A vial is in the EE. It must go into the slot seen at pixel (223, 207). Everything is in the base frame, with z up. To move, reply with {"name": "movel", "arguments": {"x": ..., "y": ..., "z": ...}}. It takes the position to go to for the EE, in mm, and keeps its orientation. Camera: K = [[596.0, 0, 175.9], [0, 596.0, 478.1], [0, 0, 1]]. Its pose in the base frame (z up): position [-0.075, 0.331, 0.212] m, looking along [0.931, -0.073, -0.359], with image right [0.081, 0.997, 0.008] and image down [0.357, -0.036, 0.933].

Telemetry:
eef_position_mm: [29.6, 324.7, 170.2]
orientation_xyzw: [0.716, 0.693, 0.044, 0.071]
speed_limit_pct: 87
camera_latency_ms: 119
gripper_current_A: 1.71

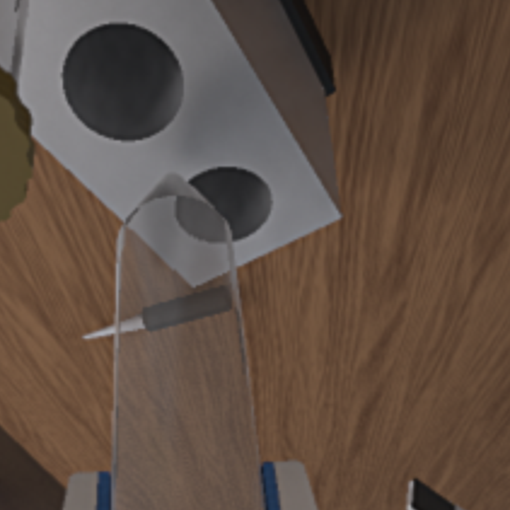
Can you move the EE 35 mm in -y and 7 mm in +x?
{"name": "movel", "arguments": {"x": 36.6, "y": 289.7, "z": 170.2}}
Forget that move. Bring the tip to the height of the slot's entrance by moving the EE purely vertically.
{"name": "movel", "arguments": {"x": 29.6, "y": 324.7, "z": 161.8}}
